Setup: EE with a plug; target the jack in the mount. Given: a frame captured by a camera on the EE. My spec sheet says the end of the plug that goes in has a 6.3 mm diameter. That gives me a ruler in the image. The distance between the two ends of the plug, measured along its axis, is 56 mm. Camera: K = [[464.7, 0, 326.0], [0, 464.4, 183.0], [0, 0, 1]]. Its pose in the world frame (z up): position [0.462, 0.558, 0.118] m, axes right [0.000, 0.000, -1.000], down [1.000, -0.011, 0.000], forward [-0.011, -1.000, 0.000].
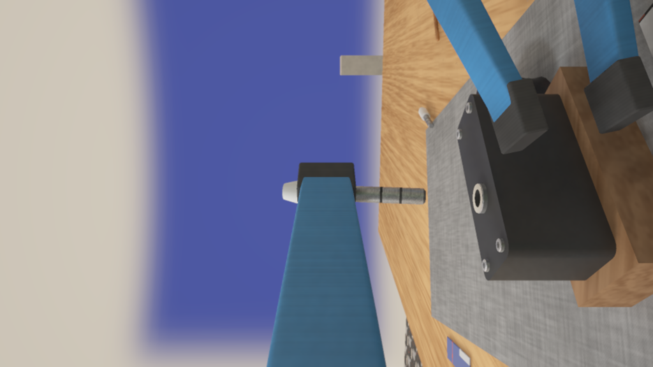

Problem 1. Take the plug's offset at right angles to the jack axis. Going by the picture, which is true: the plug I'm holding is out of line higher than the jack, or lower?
higher

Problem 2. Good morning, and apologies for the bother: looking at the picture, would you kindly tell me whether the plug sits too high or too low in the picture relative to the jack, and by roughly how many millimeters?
Too high, by 1 mm

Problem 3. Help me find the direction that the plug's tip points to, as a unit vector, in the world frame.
[0.03, 0.15, -0.99]

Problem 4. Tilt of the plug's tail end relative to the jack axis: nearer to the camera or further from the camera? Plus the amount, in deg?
Further, 9°

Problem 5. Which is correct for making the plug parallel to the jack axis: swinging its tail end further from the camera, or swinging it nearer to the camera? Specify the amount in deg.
Nearer, 9°

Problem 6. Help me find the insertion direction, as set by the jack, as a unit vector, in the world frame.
[0.00, 0.00, -1.00]

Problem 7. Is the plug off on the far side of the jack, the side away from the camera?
No

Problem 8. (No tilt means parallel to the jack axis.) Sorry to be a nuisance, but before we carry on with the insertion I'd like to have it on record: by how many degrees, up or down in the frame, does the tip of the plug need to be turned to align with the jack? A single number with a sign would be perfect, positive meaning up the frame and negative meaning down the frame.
+2°

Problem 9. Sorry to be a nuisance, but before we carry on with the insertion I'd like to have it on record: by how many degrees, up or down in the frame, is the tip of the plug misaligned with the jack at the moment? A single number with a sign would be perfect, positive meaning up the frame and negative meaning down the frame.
-2°

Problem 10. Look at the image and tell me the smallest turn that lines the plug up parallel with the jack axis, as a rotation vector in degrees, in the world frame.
[-9, 2, 0]

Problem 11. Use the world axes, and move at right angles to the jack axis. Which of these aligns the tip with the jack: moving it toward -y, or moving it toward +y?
-y

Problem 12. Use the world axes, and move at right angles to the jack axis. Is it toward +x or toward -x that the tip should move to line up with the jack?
+x

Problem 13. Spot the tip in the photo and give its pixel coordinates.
(425, 196)

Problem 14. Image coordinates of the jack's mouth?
(477, 198)

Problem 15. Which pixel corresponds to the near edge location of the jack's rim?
(480, 198)

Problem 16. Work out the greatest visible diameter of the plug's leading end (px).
11 px

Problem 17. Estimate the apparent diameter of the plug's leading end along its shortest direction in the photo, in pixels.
1 px

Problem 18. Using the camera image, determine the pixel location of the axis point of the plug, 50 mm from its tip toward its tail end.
(298, 191)

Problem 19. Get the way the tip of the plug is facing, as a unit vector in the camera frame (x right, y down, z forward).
[0.99, 0.03, -0.15]

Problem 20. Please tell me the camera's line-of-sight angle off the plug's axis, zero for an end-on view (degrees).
87°

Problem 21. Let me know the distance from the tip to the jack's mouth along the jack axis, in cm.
2.1 cm

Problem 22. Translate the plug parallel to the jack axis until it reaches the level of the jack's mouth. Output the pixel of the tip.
(479, 196)

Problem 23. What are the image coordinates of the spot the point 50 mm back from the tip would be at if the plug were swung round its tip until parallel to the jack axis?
(296, 196)

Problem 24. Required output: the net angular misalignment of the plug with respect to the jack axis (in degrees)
9°
